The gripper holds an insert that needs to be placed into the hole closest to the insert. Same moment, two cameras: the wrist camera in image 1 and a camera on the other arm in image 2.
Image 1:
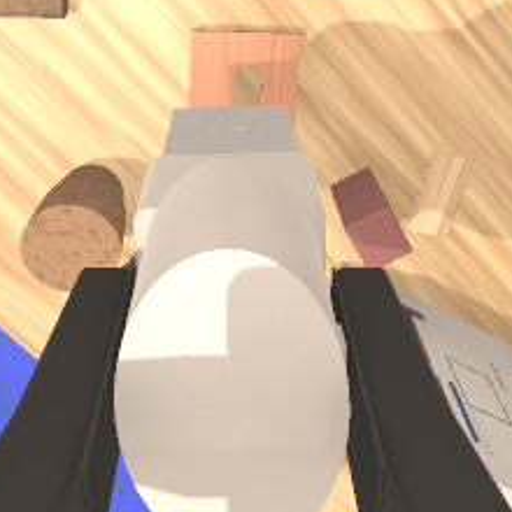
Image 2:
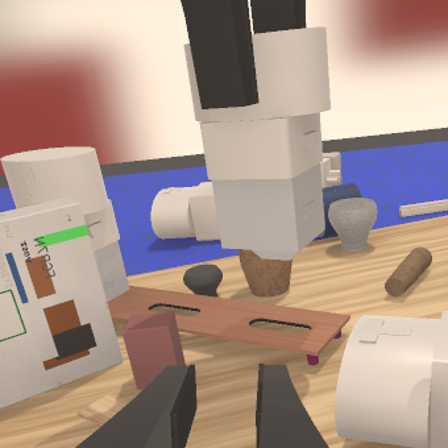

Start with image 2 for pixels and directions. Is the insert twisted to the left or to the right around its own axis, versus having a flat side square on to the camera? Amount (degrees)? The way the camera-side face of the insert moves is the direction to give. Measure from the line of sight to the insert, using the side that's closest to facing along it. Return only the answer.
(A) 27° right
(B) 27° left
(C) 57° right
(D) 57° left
B
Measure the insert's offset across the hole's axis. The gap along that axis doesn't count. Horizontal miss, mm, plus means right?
2.5 mm
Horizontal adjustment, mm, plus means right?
-2.5 mm
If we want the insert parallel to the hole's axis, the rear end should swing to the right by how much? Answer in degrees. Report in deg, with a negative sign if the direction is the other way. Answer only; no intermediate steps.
-1
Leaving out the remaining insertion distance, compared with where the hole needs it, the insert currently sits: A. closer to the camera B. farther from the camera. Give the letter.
B
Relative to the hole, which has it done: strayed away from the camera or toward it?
away
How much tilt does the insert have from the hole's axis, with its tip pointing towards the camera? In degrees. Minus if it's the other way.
1
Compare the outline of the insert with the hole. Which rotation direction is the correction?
Clockwise
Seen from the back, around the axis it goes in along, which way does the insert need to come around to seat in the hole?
Clockwise
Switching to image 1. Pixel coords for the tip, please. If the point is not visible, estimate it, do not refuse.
[232, 152]
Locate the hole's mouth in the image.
[246, 110]
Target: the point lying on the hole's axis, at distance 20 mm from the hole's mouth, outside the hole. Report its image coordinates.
[249, 135]
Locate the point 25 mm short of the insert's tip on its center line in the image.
[232, 197]
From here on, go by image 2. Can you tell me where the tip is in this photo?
[276, 258]
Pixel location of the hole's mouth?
[279, 326]
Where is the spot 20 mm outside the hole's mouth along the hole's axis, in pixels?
[274, 286]
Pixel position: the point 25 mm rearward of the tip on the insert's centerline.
[270, 203]
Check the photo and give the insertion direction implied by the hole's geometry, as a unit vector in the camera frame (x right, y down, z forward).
[0.11, 0.89, 0.44]
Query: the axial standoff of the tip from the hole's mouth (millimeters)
31.3 mm
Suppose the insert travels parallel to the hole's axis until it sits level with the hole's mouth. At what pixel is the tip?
[284, 320]
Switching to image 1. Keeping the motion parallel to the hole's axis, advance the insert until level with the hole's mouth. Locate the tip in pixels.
[230, 111]
